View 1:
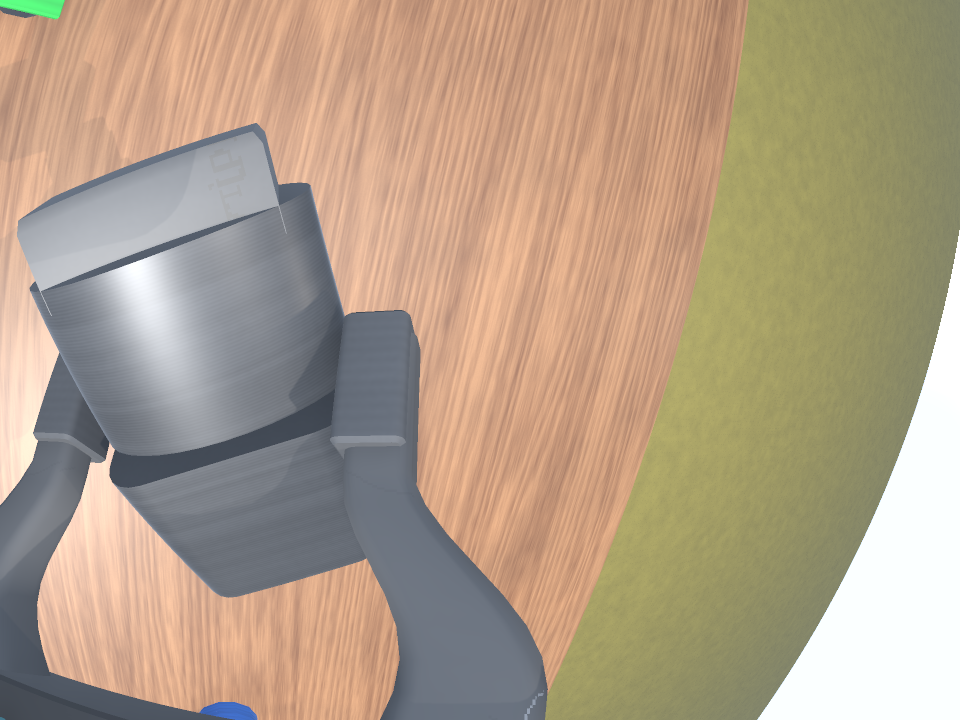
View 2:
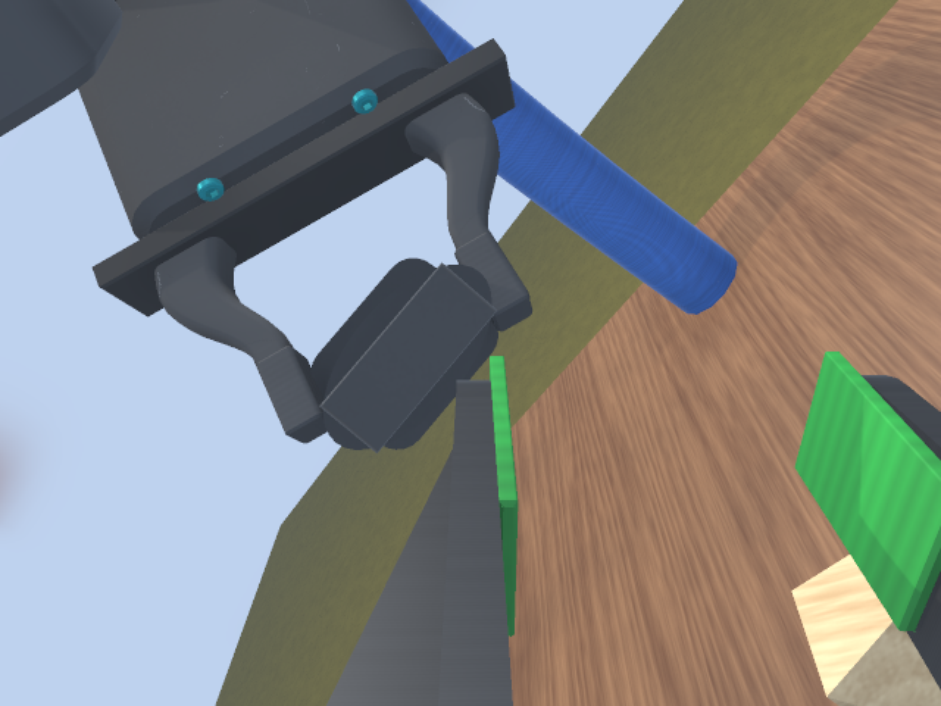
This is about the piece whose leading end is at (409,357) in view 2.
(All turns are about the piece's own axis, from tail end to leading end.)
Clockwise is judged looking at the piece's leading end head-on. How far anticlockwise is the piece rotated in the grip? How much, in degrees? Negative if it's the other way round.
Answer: 20
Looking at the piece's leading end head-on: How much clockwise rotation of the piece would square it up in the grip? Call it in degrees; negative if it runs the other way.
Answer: 20
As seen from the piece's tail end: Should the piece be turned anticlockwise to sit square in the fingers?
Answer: yes
